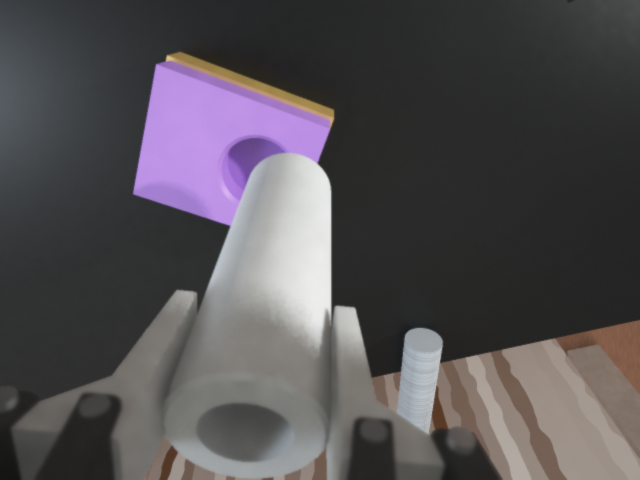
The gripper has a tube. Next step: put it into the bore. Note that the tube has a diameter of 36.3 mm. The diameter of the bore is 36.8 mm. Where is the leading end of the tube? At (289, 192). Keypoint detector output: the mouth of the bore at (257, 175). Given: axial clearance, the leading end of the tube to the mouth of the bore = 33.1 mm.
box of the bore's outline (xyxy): [221, 138, 293, 208]
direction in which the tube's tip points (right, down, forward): [0.02, -0.54, 0.84]
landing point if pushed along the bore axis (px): (294, 168)
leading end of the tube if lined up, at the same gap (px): (246, 199)

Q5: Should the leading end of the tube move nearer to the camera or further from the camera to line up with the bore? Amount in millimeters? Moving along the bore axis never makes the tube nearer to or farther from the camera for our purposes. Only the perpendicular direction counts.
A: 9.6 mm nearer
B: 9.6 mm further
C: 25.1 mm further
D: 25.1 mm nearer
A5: B

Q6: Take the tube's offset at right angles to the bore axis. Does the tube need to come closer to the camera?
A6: No.

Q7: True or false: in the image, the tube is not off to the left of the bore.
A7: True

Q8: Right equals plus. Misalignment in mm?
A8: 16.4 mm

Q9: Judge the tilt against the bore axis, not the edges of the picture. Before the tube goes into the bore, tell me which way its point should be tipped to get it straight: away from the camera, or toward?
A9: Away
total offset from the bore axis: 19.0 mm
